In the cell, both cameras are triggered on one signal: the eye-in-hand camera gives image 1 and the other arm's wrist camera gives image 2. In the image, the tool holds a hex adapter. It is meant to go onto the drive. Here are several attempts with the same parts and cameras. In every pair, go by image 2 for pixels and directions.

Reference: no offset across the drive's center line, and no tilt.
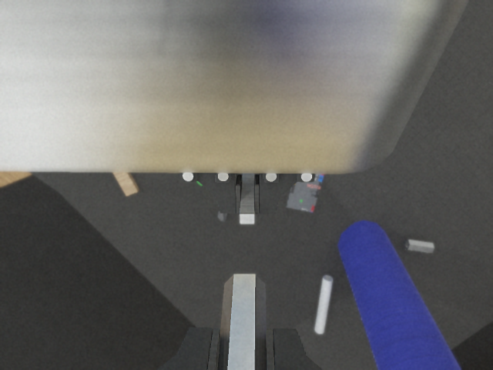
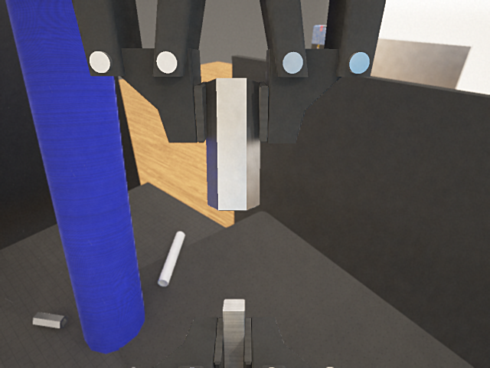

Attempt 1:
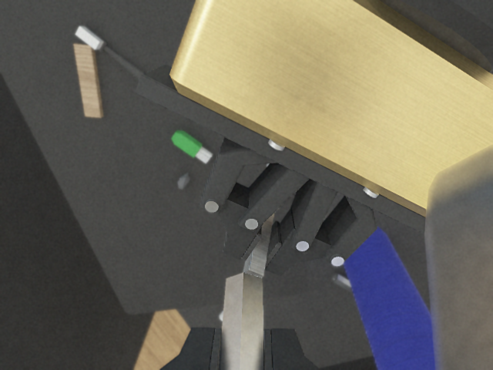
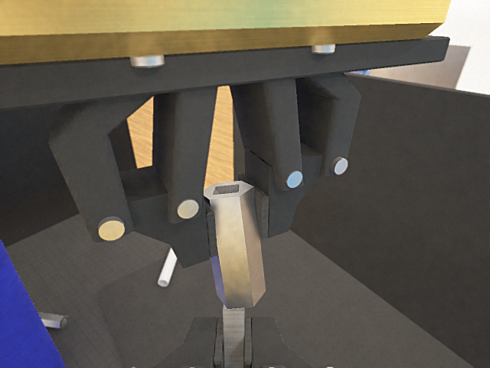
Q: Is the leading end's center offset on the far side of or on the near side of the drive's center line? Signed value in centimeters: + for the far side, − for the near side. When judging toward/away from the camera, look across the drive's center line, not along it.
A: 0.1

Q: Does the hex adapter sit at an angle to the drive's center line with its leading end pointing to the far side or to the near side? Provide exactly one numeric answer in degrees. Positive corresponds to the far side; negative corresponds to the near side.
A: 8.7

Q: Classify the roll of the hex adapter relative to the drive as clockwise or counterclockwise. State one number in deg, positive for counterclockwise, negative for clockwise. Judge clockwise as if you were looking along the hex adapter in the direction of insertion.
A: -1.3
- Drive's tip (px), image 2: [234, 305]
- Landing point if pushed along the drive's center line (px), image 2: [241, 304]

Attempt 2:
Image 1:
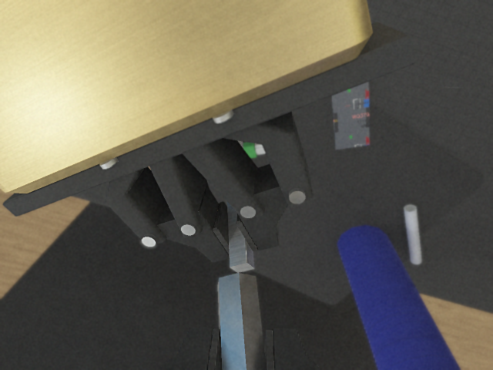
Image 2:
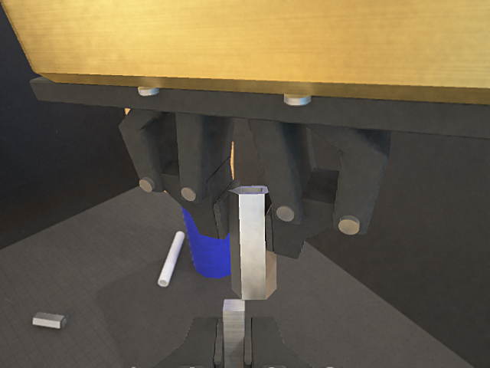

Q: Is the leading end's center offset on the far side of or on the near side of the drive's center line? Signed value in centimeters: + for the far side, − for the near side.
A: 0.8

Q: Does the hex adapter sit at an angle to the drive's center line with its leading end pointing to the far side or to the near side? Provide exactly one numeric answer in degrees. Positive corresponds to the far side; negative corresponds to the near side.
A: 0.9

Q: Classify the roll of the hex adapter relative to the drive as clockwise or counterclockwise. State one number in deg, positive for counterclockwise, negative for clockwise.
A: -1.7
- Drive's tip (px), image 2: [234, 305]
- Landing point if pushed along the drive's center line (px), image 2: [254, 290]

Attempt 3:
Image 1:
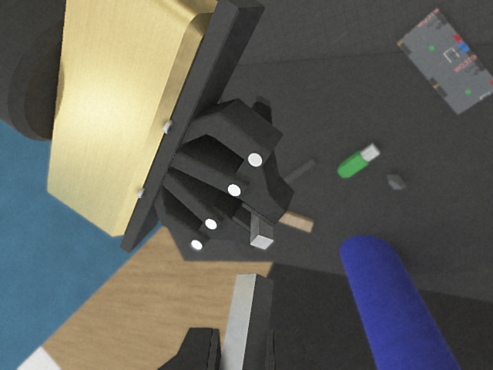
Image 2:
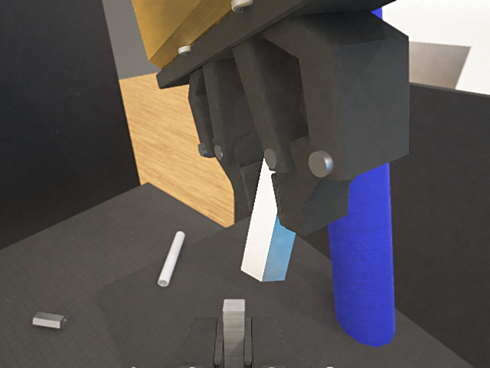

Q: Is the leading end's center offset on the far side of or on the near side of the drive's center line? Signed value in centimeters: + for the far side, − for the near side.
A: 0.2

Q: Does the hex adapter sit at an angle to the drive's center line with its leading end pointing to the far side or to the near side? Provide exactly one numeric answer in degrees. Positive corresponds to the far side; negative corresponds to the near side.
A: 3.1
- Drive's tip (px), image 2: [234, 305]
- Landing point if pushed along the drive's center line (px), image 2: [262, 301]

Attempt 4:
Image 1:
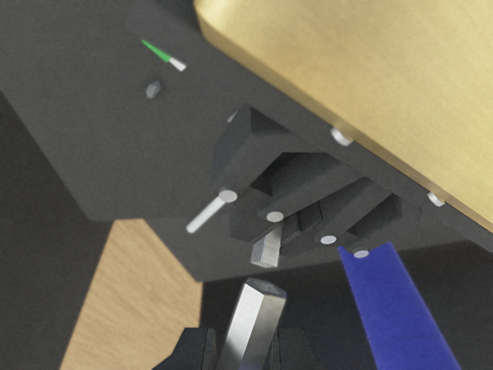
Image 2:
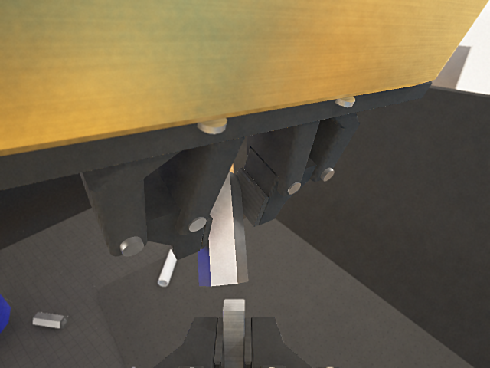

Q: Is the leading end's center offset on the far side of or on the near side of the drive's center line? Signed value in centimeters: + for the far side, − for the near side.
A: 0.1

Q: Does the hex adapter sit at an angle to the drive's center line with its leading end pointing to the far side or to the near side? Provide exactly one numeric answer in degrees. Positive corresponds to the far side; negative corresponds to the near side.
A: -24.6

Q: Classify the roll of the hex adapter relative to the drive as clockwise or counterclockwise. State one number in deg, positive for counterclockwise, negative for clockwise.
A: 6.3
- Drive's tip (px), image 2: [234, 305]
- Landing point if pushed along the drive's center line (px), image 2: [224, 304]
